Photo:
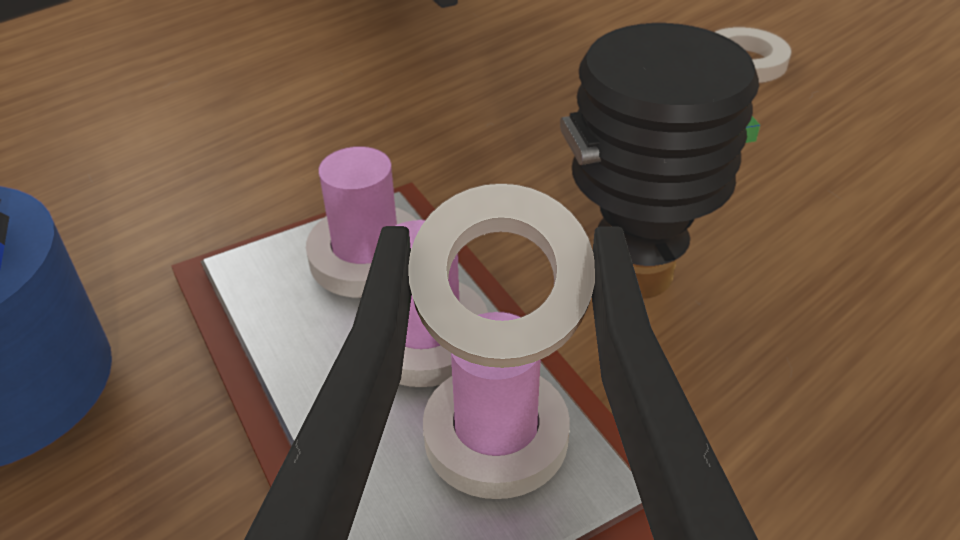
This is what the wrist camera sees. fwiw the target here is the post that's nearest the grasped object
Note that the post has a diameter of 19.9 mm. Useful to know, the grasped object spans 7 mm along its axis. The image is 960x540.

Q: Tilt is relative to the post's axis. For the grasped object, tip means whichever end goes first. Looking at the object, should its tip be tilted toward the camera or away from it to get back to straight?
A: toward

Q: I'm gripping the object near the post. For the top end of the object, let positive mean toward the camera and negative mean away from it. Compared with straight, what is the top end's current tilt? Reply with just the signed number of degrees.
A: 27

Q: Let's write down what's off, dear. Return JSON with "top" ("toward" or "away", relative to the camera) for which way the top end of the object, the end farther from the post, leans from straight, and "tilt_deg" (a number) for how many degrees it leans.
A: {"top": "toward", "tilt_deg": 27}

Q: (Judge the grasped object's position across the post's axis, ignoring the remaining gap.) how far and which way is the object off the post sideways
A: 1 mm right

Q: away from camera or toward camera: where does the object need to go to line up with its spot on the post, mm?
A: away from camera, 4 mm

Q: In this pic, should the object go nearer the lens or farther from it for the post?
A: Farther
